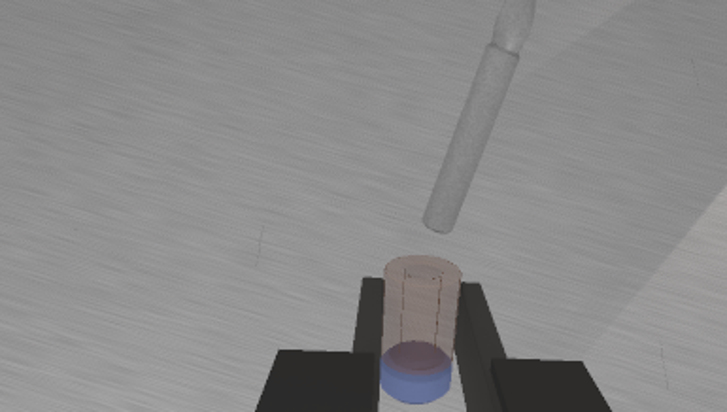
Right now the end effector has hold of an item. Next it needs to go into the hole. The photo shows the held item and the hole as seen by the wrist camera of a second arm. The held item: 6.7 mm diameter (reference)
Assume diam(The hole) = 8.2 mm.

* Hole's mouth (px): [423, 269]
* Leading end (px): [436, 227]
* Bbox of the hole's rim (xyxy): [404, 261, 442, 277]
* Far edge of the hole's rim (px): [424, 261]
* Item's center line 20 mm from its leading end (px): [471, 135]
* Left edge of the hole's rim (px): [404, 267]
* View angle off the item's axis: 71°

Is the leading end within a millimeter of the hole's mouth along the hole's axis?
No
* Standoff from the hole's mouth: 10.8 mm
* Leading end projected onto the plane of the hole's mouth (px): [432, 275]

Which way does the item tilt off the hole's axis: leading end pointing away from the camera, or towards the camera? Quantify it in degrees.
1° towards

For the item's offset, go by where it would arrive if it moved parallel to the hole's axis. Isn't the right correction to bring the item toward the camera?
No

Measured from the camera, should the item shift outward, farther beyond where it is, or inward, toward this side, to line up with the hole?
Outward

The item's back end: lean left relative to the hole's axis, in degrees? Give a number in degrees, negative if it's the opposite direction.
-16
